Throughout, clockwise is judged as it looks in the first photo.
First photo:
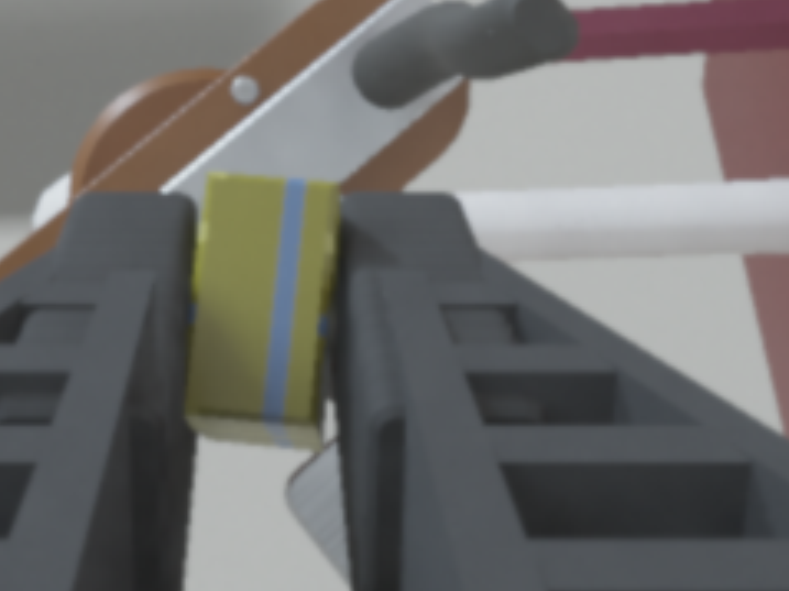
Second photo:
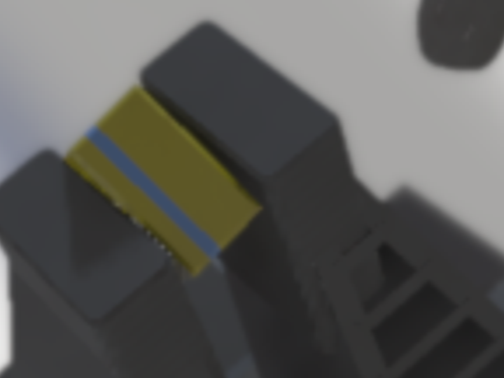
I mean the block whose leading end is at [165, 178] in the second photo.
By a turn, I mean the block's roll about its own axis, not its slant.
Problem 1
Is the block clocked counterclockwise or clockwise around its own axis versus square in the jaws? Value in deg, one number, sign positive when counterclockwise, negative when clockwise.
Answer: -6

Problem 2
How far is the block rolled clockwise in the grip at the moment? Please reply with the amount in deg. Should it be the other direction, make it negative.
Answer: +6
